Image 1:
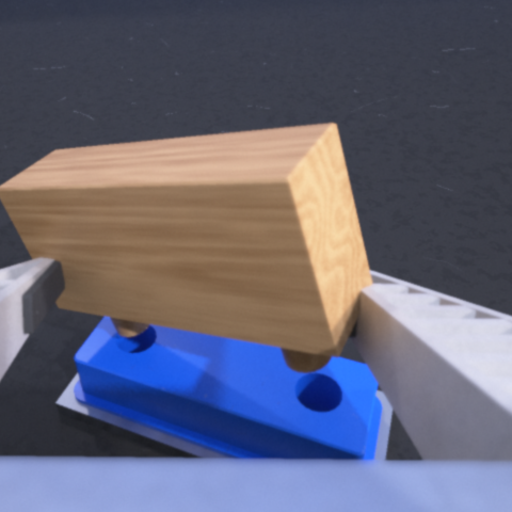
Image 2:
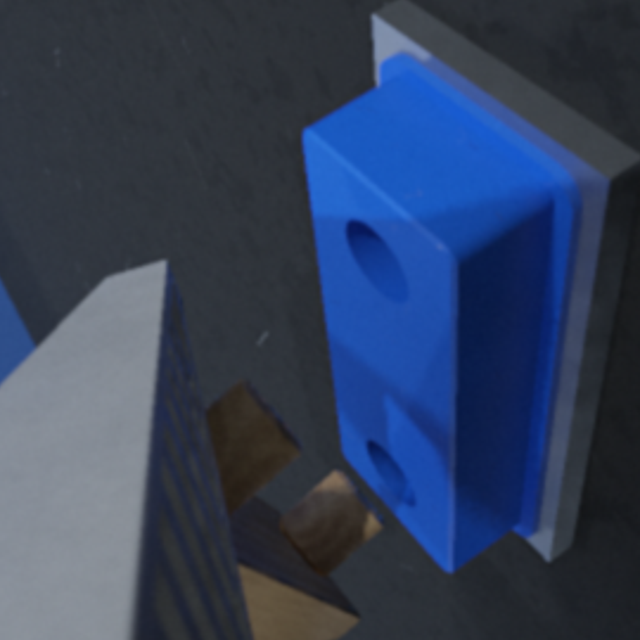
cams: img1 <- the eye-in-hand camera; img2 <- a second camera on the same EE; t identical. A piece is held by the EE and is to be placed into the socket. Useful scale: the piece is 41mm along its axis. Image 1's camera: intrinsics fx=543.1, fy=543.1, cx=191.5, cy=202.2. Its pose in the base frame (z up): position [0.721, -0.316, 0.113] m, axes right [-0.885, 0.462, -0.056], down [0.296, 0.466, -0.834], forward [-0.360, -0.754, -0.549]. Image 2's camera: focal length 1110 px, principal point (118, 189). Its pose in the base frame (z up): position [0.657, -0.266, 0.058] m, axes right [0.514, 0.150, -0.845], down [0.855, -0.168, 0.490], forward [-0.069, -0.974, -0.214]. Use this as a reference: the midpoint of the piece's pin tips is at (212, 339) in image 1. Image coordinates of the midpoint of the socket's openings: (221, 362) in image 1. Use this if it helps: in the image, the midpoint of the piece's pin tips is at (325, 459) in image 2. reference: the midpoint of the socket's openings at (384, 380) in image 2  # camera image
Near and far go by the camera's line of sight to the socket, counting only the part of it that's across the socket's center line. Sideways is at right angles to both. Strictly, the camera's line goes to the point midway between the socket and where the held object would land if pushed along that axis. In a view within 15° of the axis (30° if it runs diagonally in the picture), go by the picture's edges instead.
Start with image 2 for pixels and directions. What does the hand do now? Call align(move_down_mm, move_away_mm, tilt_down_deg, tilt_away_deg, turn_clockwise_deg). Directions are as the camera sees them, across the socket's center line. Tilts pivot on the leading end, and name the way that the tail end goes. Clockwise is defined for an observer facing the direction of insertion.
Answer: align(-3.5, 1.4, -7, -16, -8)
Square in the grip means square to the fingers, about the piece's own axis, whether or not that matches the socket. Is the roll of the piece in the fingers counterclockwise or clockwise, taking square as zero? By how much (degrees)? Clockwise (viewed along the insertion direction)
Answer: 33° clockwise
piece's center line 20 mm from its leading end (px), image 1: (180, 260)
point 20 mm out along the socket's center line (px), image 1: (218, 296)
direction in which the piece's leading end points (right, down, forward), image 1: [0.32, 0.86, 0.41]
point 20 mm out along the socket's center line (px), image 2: (238, 477)
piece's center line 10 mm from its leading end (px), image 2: (255, 520)
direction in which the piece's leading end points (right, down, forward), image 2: [0.75, -0.66, -0.01]
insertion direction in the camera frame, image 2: [0.84, -0.49, 0.21]
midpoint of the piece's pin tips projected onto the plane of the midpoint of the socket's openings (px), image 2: (406, 404)
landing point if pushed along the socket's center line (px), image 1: (213, 375)
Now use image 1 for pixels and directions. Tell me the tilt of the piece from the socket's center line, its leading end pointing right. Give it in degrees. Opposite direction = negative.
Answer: 15
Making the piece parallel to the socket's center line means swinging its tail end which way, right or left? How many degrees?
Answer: 15° right
